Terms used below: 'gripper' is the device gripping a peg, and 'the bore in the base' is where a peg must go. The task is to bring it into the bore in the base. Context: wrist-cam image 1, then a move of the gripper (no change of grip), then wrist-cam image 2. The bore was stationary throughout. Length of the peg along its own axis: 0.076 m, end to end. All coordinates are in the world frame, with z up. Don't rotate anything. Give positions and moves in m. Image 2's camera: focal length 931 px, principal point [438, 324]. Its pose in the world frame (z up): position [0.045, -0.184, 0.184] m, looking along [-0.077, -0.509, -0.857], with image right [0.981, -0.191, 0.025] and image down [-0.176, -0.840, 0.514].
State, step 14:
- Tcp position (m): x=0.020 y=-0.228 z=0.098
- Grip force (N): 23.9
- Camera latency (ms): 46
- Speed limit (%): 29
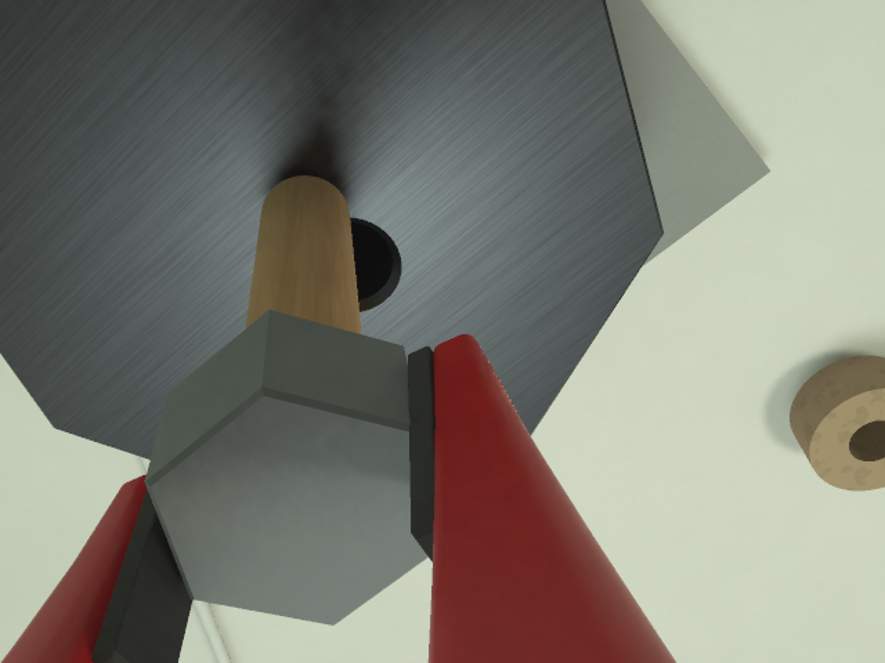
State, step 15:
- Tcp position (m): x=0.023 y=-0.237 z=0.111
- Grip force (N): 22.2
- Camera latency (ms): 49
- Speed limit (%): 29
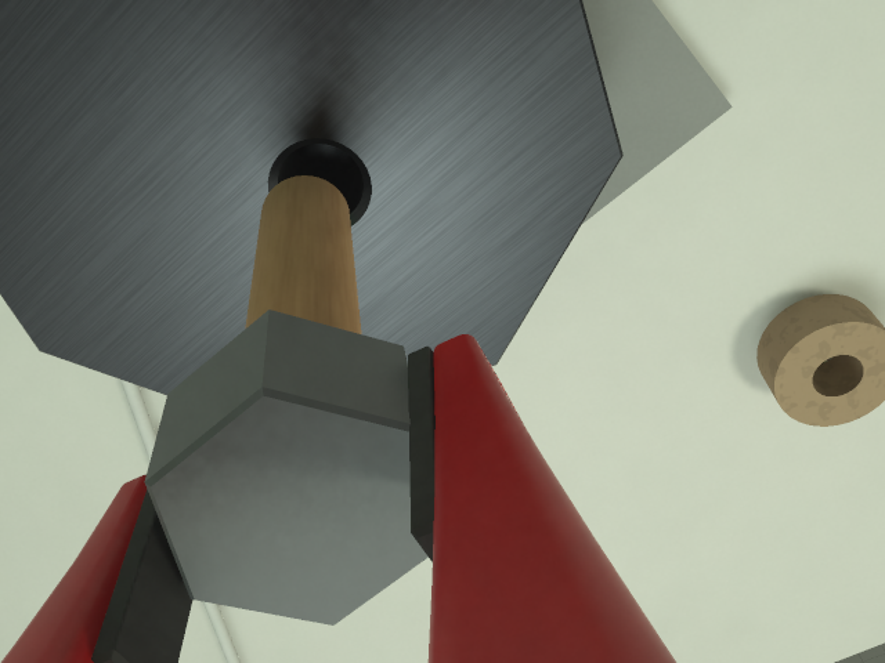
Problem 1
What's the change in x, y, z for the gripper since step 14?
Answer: x=0.003 y=-0.009 z=0.013
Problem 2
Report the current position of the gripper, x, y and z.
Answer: x=0.023 y=-0.237 z=0.111
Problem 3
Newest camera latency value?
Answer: 49 ms
